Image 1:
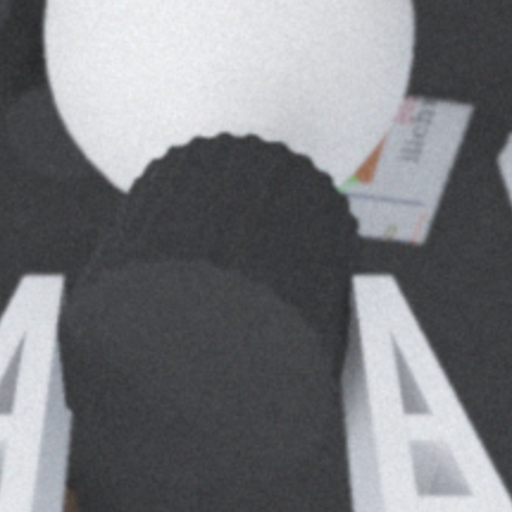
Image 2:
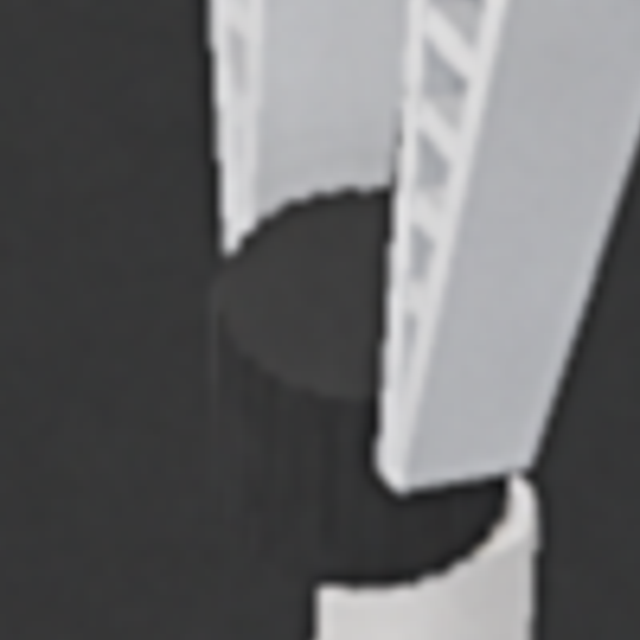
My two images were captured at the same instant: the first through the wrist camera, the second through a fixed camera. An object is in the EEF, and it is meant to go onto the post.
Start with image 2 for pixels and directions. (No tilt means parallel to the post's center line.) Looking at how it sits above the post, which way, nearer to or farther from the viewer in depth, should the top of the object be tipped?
Away from the viewer
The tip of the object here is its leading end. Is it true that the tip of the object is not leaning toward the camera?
Yes
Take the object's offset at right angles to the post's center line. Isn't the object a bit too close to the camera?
Yes
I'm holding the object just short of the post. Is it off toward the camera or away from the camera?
It's off toward the camera.
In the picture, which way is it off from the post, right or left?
left
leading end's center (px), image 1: (239, 247)
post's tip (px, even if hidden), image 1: (235, 275)
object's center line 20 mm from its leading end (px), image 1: (191, 381)
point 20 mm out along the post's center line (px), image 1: (240, 426)
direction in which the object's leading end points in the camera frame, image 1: [0.21, -0.64, 0.74]
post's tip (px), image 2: (428, 502)
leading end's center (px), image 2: (363, 484)
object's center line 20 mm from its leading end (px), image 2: (369, 294)
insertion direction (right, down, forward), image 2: [0.01, 0.77, 0.64]
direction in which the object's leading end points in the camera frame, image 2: [0.02, 0.60, 0.80]
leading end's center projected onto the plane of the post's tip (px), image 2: (362, 516)
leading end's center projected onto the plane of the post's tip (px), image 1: (238, 229)
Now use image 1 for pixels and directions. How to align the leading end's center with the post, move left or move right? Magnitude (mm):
left, 0.5 mm
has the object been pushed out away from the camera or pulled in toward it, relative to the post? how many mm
pulled in toward the camera, 5.5 mm
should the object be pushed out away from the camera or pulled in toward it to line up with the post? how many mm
pushed out away from the camera, 5.5 mm
